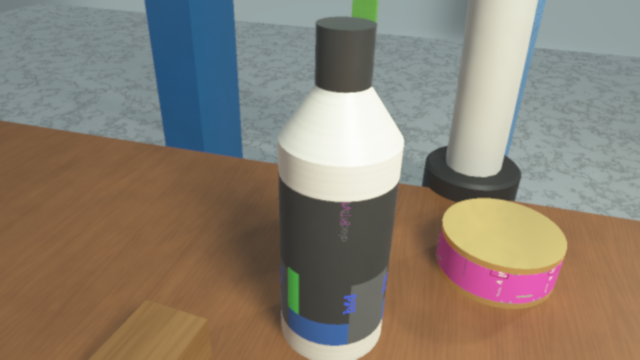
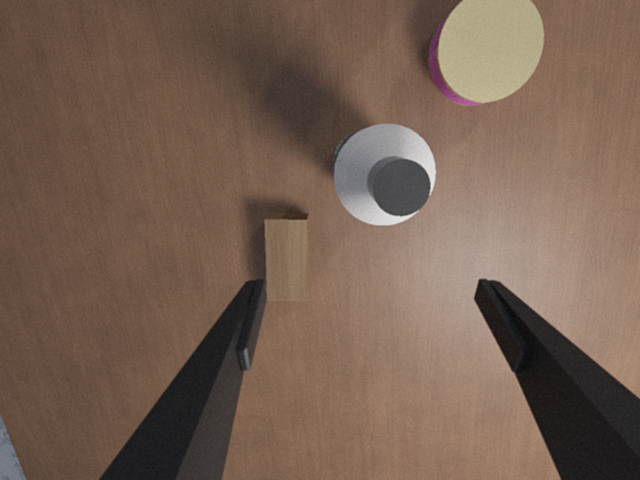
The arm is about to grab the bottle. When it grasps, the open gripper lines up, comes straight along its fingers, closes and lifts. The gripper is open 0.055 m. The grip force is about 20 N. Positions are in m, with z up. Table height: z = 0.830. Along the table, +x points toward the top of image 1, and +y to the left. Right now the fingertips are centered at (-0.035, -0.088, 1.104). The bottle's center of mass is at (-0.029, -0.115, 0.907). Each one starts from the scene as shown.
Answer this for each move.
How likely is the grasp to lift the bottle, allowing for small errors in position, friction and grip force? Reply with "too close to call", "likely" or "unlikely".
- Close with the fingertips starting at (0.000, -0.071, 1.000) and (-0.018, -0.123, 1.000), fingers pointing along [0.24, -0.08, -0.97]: unlikely
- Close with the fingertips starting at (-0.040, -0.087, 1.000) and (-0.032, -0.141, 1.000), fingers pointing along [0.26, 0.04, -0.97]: likely
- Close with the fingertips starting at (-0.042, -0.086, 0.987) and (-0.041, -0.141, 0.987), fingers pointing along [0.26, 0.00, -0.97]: unlikely
